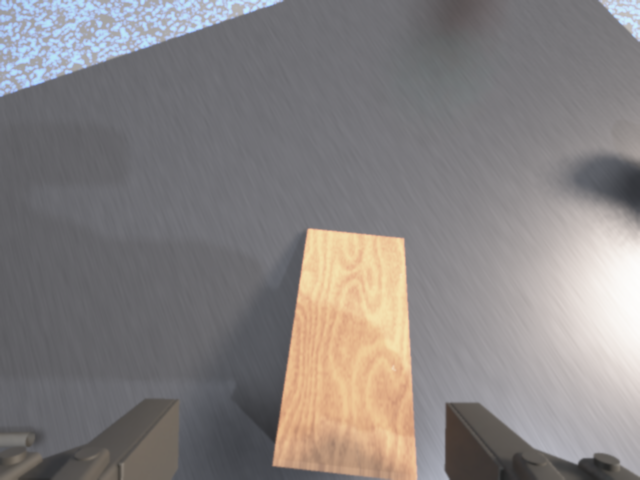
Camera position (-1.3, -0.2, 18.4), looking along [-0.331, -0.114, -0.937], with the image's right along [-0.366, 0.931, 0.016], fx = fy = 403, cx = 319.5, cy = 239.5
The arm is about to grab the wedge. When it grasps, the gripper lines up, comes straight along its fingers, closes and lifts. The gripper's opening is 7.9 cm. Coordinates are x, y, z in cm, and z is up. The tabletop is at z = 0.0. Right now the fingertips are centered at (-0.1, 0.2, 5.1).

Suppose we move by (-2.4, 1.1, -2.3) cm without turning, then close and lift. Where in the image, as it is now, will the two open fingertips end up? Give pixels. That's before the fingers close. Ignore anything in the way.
(255, 372) and (470, 375)

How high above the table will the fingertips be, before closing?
2.8 cm

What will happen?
It's held firmly, and lifts cleanly.

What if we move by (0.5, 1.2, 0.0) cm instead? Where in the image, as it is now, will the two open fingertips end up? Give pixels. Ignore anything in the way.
(207, 469) and (480, 472)

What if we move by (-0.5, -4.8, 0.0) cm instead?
(51, 354) and (303, 357)

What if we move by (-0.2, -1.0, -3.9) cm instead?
(188, 408) and (390, 411)

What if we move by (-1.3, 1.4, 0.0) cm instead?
(239, 408) and (499, 411)

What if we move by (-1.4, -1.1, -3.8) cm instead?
(201, 376) and (399, 378)
